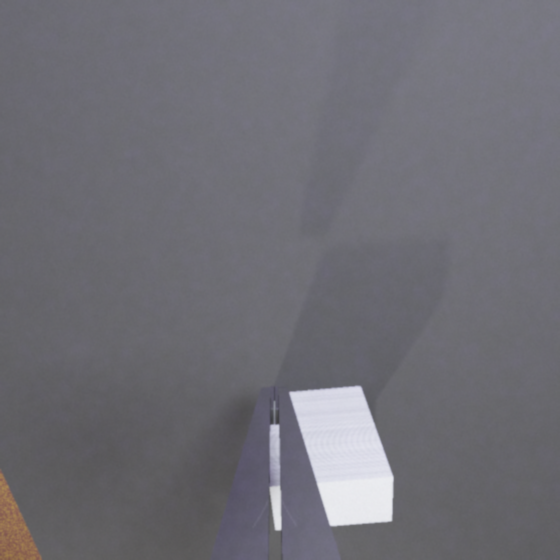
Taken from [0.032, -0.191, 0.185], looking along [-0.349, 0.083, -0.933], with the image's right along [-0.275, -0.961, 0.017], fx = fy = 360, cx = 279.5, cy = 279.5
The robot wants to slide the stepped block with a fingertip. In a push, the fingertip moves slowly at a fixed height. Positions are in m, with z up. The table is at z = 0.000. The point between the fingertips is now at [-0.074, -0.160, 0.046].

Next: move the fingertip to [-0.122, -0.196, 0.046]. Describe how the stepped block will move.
It slides, and turns clockwise by about 15° (seen from above).

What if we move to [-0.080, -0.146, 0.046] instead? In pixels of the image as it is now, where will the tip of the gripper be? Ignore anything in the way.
[249, 409]

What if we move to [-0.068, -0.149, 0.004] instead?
[252, 342]

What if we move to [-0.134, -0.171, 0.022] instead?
[320, 443]

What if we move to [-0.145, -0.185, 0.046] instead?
[355, 487]

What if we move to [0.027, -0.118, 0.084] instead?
[30, 235]

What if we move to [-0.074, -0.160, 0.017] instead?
[274, 359]
